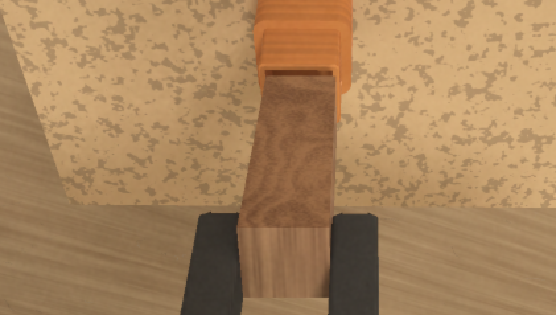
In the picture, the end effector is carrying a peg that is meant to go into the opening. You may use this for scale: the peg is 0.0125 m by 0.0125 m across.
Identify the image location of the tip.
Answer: (302, 106)

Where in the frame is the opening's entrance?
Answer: (300, 95)

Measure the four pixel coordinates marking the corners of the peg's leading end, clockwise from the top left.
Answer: (265, 75), (336, 76), (336, 136), (269, 136)

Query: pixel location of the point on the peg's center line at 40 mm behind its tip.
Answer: (287, 242)

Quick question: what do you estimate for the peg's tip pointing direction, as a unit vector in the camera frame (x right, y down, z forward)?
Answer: [-0.03, -0.54, 0.84]

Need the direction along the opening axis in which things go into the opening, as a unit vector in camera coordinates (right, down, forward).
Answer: [-0.01, -0.71, 0.70]

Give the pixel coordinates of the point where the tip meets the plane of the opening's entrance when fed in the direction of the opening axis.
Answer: (304, 73)

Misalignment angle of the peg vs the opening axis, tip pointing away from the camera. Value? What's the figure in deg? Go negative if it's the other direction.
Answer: 13

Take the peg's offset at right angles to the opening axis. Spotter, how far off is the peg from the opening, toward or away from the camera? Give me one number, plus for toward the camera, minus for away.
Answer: +5.6 mm

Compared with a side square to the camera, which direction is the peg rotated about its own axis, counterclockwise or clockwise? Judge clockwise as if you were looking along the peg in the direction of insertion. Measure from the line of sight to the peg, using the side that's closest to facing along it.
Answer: counterclockwise
